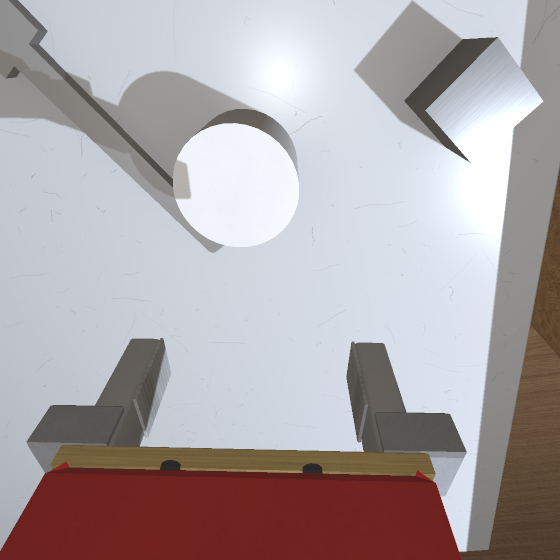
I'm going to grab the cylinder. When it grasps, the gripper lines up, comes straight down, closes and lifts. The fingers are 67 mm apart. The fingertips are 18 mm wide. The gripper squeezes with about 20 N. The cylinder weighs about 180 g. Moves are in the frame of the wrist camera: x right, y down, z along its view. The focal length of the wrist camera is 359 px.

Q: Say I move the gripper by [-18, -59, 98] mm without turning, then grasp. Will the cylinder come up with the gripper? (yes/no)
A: no

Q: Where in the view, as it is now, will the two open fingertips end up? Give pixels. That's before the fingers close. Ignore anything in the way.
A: [186, 232] and [290, 233]

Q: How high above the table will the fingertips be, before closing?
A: 34 mm
